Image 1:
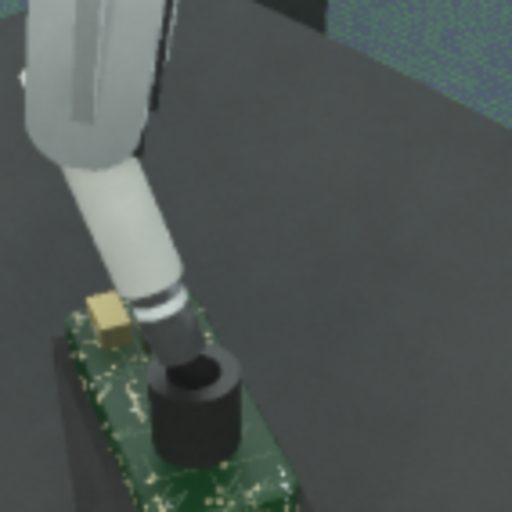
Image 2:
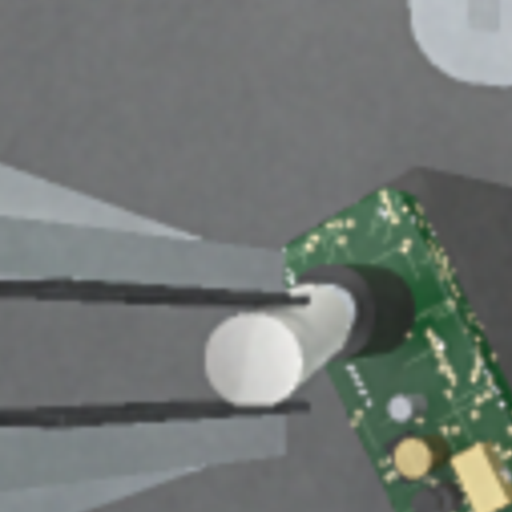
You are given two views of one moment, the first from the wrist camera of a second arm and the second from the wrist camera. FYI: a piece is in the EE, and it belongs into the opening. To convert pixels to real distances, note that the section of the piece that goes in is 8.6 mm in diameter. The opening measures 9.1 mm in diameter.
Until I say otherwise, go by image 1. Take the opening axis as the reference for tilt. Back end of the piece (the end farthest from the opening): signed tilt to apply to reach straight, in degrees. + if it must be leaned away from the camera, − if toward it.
-9°
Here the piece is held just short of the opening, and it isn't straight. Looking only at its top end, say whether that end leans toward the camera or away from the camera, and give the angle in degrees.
Away from the camera, 9°
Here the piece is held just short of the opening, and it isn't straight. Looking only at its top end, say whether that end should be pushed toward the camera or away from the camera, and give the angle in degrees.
Toward the camera, 9°
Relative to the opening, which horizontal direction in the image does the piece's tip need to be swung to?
Left
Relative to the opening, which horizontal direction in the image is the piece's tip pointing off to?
Right
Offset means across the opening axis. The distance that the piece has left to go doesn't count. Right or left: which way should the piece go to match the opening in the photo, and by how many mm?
Right, 1.7 mm
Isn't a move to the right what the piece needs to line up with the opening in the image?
Yes
